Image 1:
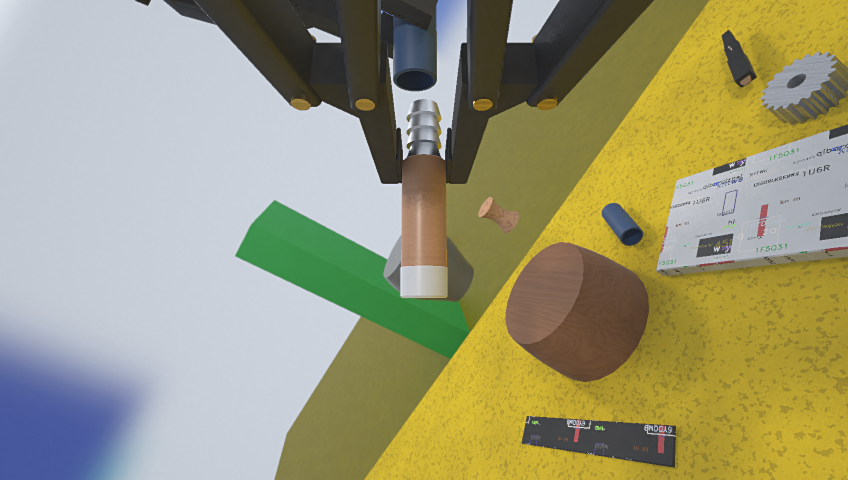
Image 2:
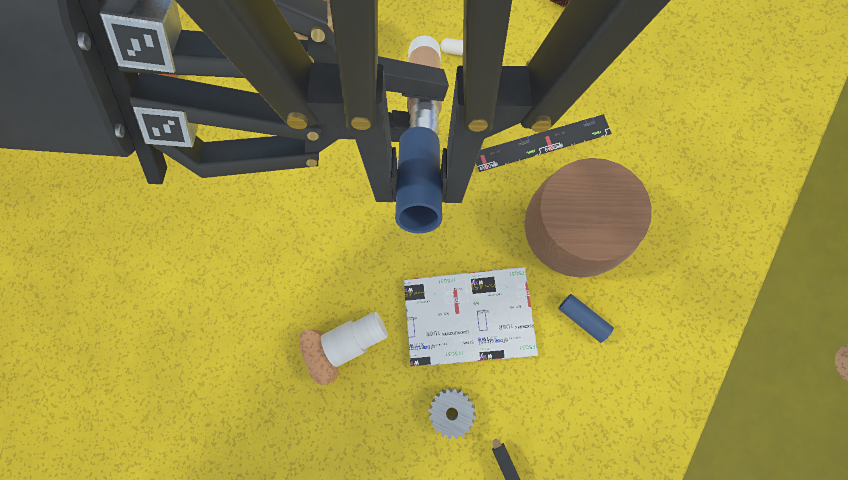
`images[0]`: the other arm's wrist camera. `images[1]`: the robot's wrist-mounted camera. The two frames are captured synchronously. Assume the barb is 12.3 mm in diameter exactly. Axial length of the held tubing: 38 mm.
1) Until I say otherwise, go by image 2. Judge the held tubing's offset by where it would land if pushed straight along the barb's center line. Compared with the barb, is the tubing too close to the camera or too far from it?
Too close

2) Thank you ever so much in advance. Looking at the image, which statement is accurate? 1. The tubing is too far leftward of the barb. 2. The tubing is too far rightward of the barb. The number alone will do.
1

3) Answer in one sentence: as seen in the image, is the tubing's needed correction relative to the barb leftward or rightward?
Its needed correction is rightward.
